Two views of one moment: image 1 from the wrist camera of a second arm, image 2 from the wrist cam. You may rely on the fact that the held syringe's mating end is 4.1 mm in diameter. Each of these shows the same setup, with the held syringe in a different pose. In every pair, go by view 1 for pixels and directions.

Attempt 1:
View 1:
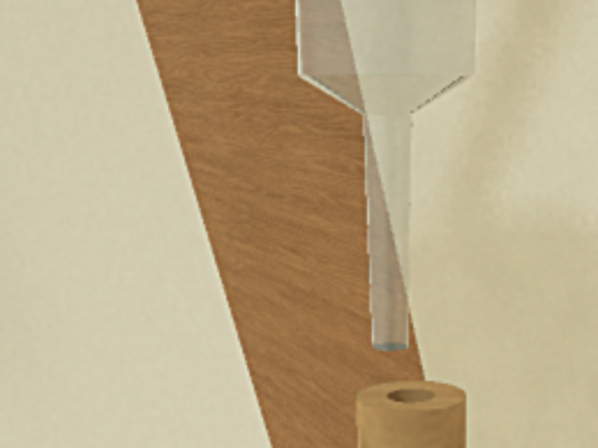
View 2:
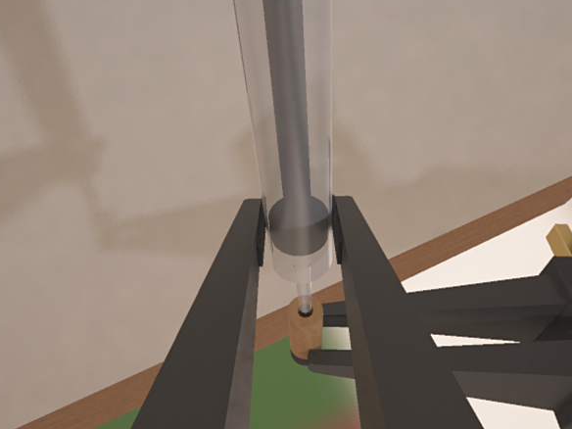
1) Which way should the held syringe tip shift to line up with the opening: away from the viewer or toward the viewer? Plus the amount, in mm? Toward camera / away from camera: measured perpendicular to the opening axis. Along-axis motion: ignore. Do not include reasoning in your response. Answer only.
0.0 mm
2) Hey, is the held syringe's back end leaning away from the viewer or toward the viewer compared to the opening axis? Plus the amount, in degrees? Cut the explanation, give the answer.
away, 2 degrees
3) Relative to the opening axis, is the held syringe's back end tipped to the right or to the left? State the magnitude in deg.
right, 1 degree
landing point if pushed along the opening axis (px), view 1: (392, 395)
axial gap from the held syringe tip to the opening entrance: 4.6 mm

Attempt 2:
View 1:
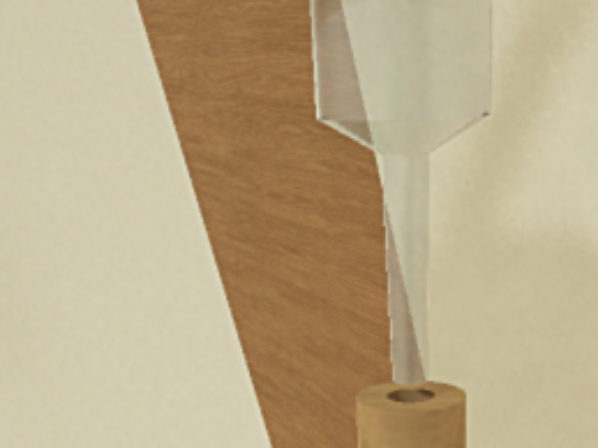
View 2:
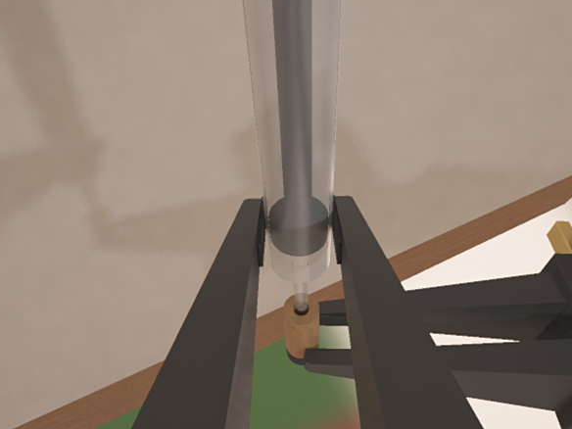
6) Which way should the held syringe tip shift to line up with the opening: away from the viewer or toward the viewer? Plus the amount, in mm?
0.0 mm
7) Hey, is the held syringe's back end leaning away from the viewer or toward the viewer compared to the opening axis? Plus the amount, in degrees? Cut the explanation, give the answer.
0 degrees
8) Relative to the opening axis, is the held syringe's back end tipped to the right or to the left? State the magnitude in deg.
0 degrees
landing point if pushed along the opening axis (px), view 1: (411, 395)
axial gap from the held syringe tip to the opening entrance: 1.5 mm
